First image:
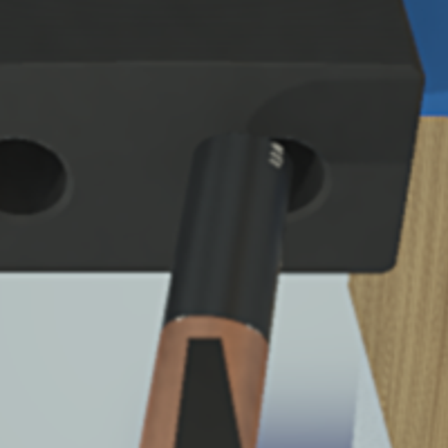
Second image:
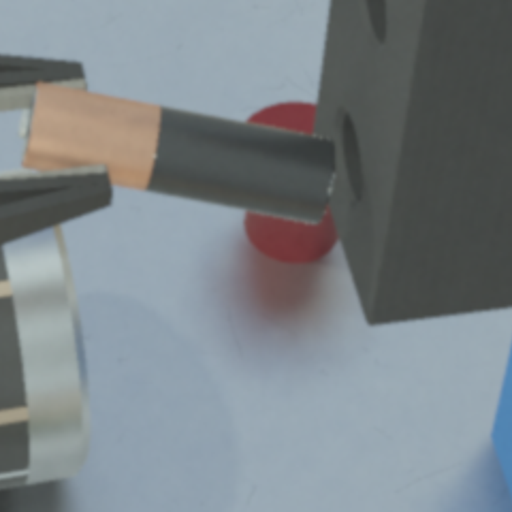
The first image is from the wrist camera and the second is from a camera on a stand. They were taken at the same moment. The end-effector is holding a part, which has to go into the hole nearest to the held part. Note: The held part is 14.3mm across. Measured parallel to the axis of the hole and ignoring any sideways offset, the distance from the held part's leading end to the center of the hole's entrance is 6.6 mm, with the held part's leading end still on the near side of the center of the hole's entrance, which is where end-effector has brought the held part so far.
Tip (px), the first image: [242, 161]
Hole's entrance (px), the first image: [275, 181]
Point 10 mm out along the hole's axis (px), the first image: [279, 225]
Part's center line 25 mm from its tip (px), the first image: [218, 315]
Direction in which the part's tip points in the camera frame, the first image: [0.15, -0.86, 0.49]
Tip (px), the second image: [326, 181]
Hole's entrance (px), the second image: [348, 156]
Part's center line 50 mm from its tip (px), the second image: [28, 124]
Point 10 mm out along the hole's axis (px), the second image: [290, 163]
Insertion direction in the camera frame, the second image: [0.99, -0.10, 0.11]
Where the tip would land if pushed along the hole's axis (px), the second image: [365, 176]
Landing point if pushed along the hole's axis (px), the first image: [241, 133]

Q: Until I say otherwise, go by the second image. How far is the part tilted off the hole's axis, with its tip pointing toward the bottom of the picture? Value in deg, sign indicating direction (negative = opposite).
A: 17.5

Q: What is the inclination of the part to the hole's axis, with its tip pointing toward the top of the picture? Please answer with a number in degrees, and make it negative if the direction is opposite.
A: -17.5

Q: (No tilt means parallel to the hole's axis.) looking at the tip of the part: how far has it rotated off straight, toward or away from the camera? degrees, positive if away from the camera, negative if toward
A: -2.9°

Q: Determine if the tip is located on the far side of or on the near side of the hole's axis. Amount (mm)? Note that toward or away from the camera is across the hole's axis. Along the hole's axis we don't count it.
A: Near side, 9.9 mm

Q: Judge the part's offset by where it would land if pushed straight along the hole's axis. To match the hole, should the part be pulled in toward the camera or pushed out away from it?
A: Pushed out

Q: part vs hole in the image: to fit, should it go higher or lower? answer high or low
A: high

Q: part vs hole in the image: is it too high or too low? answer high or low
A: low

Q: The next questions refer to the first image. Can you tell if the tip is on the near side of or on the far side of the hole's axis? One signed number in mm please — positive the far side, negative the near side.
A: -9.4
